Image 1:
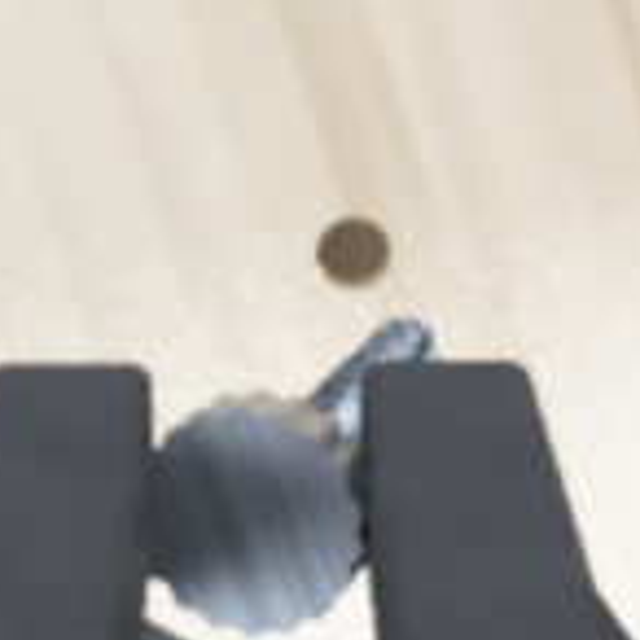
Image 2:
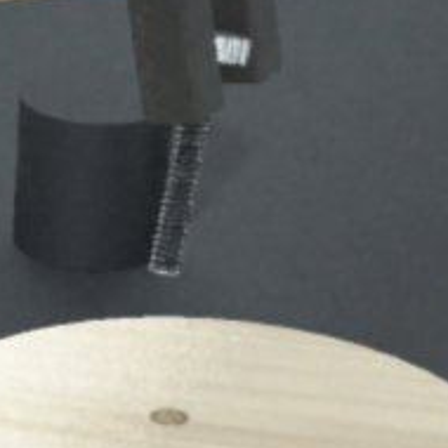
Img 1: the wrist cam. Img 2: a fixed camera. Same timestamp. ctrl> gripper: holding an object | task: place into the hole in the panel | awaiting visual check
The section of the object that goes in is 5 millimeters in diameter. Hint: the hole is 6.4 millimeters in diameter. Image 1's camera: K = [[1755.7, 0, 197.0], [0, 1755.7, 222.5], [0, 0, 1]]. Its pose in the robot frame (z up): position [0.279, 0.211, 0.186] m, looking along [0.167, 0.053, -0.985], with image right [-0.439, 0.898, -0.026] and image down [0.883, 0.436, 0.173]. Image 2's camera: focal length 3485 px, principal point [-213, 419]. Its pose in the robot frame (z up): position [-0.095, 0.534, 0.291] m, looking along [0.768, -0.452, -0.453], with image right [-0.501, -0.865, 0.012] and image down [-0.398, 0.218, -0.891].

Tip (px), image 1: [406, 348]
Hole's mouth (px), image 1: [353, 254]
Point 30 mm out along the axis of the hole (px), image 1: [381, 340]
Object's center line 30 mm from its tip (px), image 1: [288, 477]
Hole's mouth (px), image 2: [169, 416]
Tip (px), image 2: [163, 272]
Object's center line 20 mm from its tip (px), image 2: [189, 146]
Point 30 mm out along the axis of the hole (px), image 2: [181, 244]
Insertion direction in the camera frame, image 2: [-0.01, 0.89, 0.45]
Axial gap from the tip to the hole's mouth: 25.6 mm
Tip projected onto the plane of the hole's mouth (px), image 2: [153, 419]
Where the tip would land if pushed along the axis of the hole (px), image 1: [378, 273]

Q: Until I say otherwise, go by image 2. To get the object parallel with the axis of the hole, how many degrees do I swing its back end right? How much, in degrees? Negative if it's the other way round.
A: -7.7

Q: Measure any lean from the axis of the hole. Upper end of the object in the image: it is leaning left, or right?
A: right

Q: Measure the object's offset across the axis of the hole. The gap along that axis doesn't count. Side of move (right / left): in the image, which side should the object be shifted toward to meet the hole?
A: Right

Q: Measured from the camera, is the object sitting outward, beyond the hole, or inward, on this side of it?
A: Inward

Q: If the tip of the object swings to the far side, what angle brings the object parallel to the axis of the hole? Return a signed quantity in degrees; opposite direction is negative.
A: 15.6

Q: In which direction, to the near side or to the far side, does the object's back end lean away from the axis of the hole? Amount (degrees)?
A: Far side, 15.6 degrees
